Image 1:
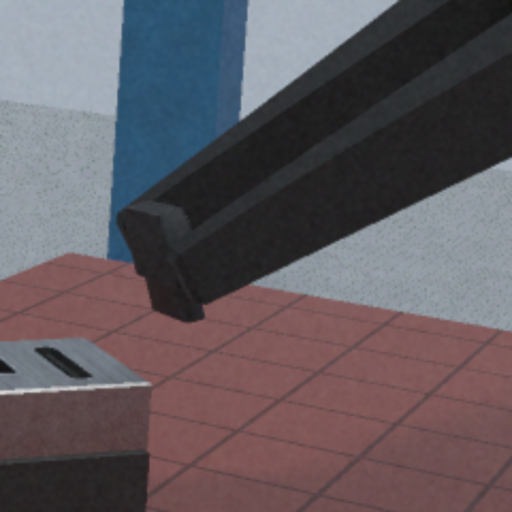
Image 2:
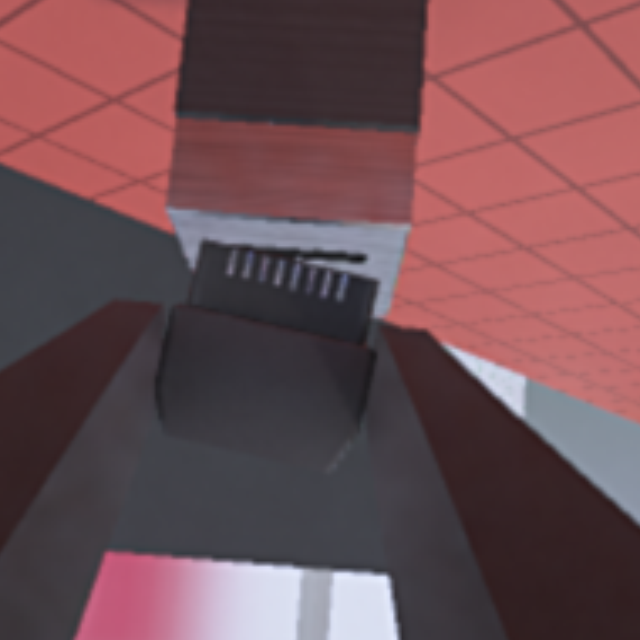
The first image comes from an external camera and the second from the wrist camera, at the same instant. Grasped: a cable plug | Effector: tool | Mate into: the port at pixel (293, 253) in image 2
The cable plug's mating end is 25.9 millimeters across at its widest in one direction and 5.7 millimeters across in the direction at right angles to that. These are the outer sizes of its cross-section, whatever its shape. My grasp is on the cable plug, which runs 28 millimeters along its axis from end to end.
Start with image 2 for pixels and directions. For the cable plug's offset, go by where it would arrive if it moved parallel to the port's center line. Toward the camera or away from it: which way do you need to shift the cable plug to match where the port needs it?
Away
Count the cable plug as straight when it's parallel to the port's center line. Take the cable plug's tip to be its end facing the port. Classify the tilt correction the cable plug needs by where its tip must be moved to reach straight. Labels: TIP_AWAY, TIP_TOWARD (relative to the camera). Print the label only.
TIP_AWAY
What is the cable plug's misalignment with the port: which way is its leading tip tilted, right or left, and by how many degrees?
Right, 8 degrees
